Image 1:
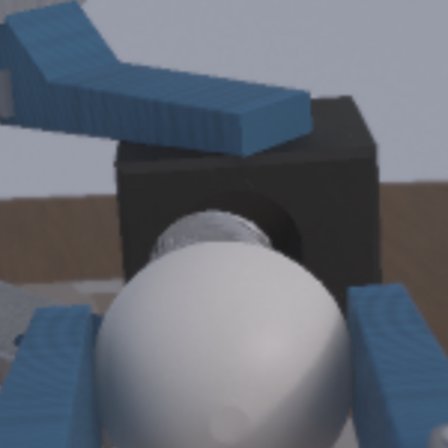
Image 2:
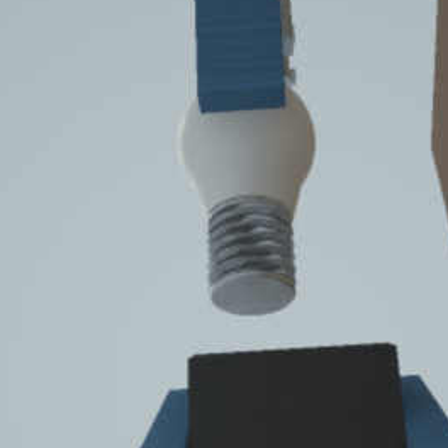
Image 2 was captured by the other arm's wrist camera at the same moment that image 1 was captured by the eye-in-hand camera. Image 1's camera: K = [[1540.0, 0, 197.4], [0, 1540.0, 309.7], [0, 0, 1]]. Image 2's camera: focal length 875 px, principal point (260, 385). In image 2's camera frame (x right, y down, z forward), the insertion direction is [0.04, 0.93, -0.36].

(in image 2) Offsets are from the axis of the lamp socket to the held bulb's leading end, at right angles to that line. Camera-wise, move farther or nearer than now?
Farther
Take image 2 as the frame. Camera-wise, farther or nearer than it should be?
Nearer
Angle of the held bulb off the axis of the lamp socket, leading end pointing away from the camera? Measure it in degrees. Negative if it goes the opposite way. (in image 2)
-1
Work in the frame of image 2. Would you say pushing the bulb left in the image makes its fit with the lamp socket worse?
Yes
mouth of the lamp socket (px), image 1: (237, 254)
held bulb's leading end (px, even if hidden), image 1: (211, 271)
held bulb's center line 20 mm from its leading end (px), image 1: (218, 324)
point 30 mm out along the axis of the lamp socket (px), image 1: (245, 329)
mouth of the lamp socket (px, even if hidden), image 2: (272, 380)
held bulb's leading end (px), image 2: (252, 297)
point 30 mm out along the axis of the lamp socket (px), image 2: (265, 239)
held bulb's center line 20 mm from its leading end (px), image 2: (249, 207)
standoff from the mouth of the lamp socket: 15.6 mm
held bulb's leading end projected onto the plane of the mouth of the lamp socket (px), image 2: (256, 374)
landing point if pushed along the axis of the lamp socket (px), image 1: (209, 237)
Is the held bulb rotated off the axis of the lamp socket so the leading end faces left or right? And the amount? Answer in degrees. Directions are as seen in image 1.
1° left
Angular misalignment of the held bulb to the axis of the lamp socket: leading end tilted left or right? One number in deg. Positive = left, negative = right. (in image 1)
1
